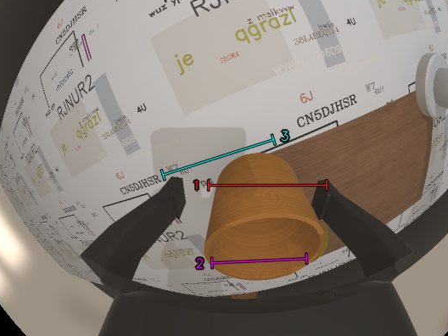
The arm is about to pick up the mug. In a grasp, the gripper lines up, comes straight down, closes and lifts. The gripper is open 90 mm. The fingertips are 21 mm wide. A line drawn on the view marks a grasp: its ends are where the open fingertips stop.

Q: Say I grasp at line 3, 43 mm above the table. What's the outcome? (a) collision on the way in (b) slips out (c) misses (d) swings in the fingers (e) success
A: c
